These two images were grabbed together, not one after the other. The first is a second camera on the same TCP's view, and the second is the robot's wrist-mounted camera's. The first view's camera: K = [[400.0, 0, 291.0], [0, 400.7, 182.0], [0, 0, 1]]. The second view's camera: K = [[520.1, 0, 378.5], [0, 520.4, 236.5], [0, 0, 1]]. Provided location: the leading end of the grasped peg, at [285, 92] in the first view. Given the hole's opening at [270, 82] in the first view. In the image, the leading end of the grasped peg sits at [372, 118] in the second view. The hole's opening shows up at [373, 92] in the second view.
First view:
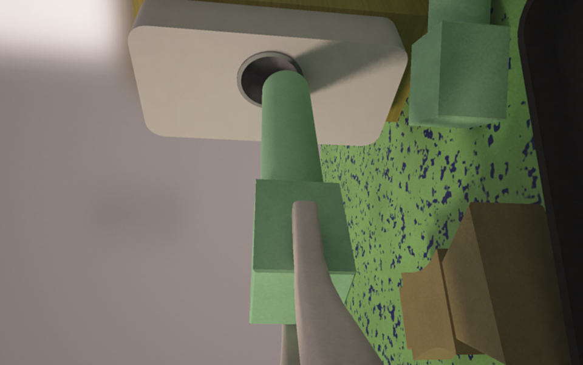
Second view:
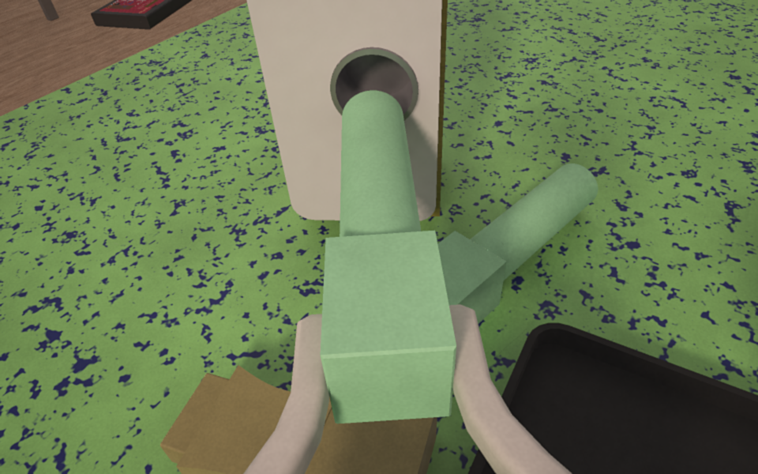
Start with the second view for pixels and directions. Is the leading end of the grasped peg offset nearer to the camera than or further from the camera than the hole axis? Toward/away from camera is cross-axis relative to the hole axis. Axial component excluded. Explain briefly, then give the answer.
The second view: leading end at [372, 118], hole at [373, 92]
The first view: leading end at [285, 92], hole at [270, 82]
Let g be the gap along the axis, d the offset away from the second view's camera, and s the offset to the right in the second view
s ≈ 1.1 mm
In the second view it looks 8.4 mm out along the axis: 0.48 g + 0.88 d - 0.01 s = 8.4
In the first view it looks 6.5 mm across the axis (right is positive): 0.95 d + 0.3 s = 6.5
Solving: g = 5.6 mm, d = 6.5 mm
Final answer: further
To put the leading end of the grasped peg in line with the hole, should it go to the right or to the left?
left
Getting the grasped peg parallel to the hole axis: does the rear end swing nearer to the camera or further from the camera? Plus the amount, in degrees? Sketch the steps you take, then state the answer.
Leading end at [372, 118]
50 mm back along its center line: [379, 216]
If it were straight, that would be at [354, 219]
The difference has a component of 6.3 px nearer to the camera
At about 2.88 px/mm, that's 6.3 / 2.88 = 2.2 mm
Its rear end leans asin(2.2 / 50) = 3° that way, so its leading end points further from the camera
Final answer: further, 3°
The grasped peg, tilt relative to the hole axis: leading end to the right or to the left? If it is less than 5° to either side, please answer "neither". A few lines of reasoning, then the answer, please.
Leading end at [372, 118]
50 mm back along its center line: [379, 216]
If it were straight, that would be at [354, 219]
The difference has a component of 23.5 px to the right
At about 3.87 px/mm, that's 23.5 / 3.87 = 6.1 mm
Its rear end leans asin(6.1 / 50) = 7° that way, so its leading end points to the left
Final answer: left
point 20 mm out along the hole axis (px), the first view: [271, 112]
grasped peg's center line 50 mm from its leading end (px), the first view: [290, 167]
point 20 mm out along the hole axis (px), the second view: [367, 124]
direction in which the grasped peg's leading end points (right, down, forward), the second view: [-0.04, -0.67, 0.74]
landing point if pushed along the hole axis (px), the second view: [374, 109]
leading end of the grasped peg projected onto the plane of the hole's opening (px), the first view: [285, 84]
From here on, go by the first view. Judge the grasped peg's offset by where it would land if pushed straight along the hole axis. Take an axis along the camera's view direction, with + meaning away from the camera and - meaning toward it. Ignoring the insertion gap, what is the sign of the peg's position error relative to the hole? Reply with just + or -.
+
